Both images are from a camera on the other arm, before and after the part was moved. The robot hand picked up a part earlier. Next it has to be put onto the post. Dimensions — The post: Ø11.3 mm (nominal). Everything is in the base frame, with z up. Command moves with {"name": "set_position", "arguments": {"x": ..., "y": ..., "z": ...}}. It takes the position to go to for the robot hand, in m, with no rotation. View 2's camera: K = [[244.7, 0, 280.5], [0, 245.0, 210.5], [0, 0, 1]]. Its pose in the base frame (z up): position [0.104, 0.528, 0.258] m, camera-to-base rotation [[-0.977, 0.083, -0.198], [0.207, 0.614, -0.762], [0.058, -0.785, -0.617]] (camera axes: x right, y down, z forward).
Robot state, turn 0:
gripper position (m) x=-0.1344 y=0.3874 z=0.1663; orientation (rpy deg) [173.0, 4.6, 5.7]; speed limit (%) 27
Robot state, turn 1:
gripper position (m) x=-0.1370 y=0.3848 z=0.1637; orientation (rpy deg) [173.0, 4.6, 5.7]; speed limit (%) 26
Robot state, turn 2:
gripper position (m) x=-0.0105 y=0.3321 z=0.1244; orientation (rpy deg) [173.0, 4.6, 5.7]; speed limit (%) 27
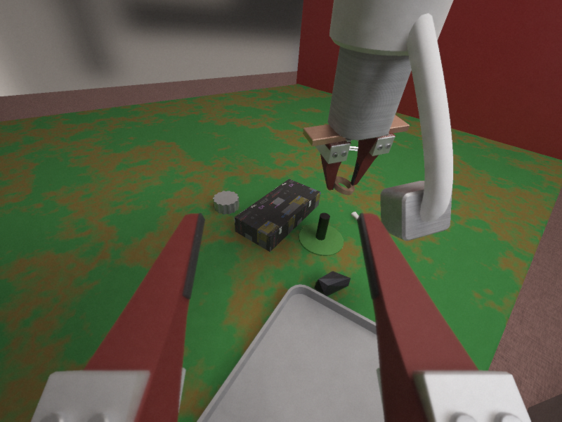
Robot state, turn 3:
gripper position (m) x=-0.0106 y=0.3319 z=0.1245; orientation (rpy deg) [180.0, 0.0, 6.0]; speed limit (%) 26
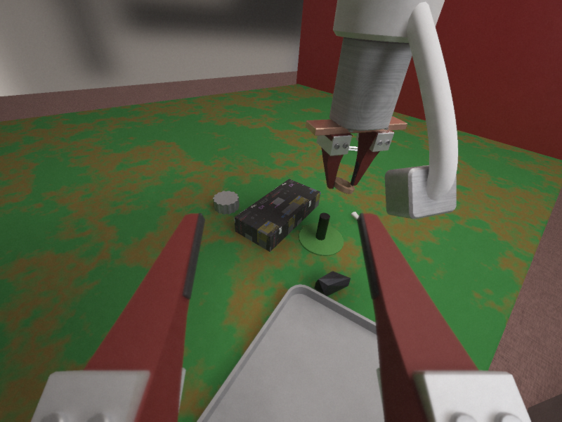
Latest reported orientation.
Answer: [180.0, 0.0, 6.0]
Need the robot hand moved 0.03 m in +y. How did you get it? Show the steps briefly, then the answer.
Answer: Now at x=-0.0106 y=0.3319 z=0.1245
Move by x=0.0000 y=0.0300 z=0.0000
x: -0.0106 + 0.0000 = -0.0106
y: 0.3319 + 0.0300 = 0.3619
z: 0.1245 + 0.0000 = 0.1245
Final answer: {"name": "set_position", "arguments": {"x": -0.0106, "y": 0.3619, "z": 0.1245}}
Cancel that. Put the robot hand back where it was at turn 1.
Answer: {"name": "set_position", "arguments": {"x": -0.1370, "y": 0.3848, "z": 0.1637}}
